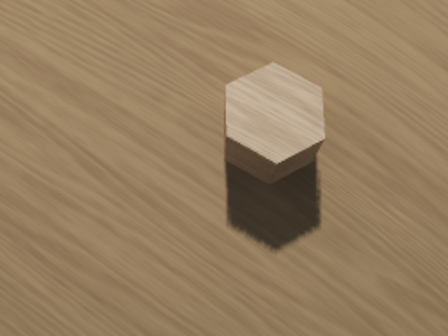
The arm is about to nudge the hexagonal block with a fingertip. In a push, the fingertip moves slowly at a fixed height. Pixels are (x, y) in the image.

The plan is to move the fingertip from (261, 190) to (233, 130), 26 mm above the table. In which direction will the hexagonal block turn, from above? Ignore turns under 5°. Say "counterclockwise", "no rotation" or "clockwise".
clockwise
